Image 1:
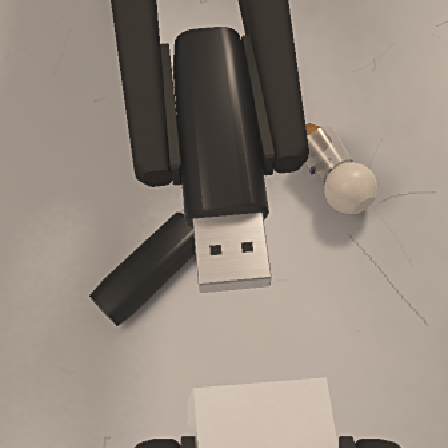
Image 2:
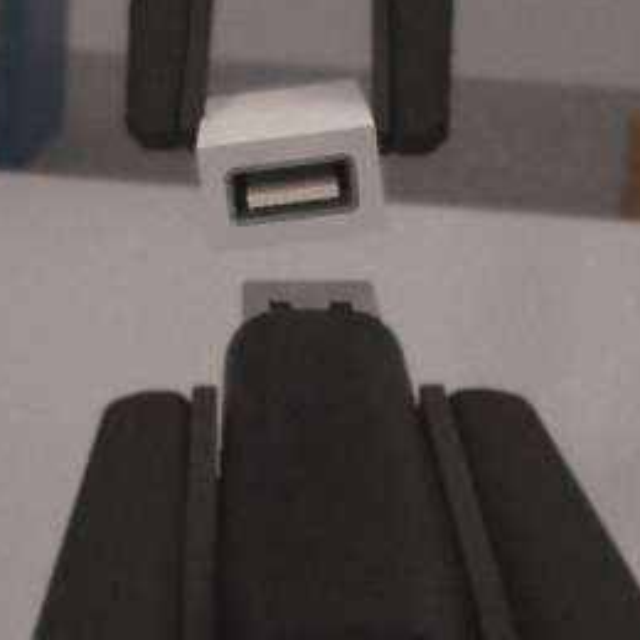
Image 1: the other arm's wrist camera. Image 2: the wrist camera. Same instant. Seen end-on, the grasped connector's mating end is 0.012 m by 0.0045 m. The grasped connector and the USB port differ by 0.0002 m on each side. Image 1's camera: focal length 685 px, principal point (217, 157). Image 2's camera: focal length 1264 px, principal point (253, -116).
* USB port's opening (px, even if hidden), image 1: (254, 390)
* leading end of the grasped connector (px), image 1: (235, 286)
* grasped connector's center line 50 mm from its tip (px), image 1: (207, 46)
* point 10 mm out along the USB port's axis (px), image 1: (246, 322)
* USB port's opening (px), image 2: (292, 189)
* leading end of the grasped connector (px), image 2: (307, 303)
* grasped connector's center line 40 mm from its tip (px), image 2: (337, 574)
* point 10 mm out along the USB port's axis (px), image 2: (295, 220)
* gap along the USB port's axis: 17.5 mm
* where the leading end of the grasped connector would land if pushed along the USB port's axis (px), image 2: (299, 240)
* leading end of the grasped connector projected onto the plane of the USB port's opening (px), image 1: (247, 396)

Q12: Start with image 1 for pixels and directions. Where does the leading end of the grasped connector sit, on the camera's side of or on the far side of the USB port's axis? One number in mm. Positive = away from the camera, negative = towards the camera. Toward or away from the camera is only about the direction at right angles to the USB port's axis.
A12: 5.3

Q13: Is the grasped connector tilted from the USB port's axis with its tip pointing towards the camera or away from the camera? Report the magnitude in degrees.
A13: towards, 1°

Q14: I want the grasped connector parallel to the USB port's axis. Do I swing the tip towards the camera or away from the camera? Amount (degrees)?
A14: away, 1°

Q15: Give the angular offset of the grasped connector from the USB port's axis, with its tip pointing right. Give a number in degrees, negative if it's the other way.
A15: 0

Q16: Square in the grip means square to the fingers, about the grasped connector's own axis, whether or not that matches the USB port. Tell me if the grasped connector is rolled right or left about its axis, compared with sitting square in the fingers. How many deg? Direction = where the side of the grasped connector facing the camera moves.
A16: 0°

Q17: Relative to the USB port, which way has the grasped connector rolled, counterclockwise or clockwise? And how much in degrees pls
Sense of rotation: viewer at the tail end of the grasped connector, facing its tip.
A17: clockwise, 8°

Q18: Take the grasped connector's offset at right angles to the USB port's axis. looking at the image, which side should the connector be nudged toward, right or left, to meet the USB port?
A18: right

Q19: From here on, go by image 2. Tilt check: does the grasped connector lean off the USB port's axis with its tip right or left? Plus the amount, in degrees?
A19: 0°
